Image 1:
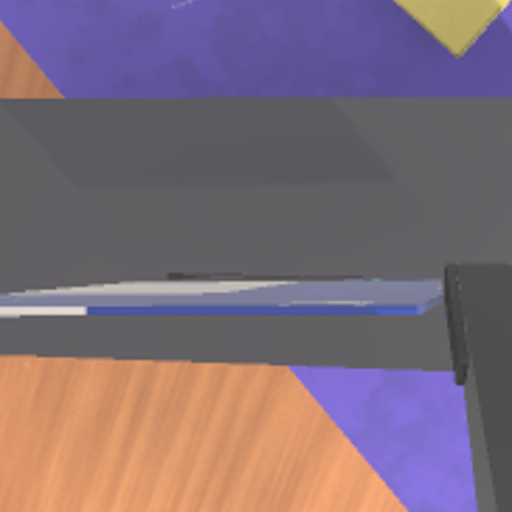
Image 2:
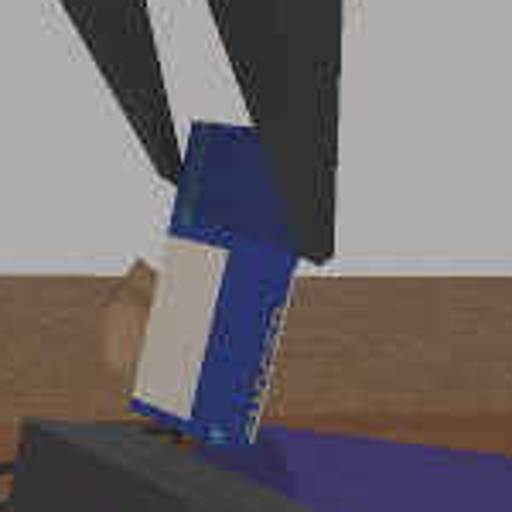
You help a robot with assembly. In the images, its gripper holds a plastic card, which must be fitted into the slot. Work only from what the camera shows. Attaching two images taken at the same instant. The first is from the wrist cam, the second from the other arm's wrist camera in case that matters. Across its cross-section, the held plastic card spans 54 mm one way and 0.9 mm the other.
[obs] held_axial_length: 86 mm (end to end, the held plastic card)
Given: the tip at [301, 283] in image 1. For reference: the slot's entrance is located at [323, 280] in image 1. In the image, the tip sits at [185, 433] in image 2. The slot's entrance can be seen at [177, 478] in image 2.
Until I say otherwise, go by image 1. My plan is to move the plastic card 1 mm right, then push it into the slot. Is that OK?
Yes. It's already straight, so go ahead.
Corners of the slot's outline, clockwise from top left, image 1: [173, 273], [480, 280], [480, 288], [173, 280]
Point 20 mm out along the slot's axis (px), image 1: [300, 284]
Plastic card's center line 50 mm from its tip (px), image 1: [222, 295]
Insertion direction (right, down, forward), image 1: [0.19, -0.07, 0.98]
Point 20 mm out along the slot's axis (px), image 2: [193, 413]
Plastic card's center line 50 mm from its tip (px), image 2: [225, 261]
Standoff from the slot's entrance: 14 mm
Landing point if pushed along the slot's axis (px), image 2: [175, 477]
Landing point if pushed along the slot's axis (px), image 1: [316, 281]

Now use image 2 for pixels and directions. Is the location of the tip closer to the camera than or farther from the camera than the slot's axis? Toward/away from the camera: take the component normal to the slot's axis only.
Farther
